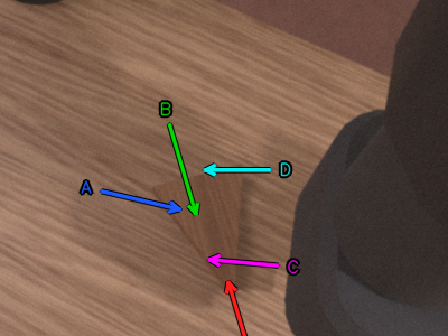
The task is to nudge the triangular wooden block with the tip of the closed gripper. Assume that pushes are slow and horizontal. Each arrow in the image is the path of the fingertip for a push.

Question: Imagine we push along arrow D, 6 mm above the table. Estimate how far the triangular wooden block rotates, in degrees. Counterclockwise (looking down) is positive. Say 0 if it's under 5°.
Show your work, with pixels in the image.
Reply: The push goes from [269, 170] to [205, 170].
In the image, it goes mostly left.
The center of mass is at [209, 216].
The push's line passes above the center of mass.
Pushing left, above the center of mass, turns it counterclockwise.
Answer: 39
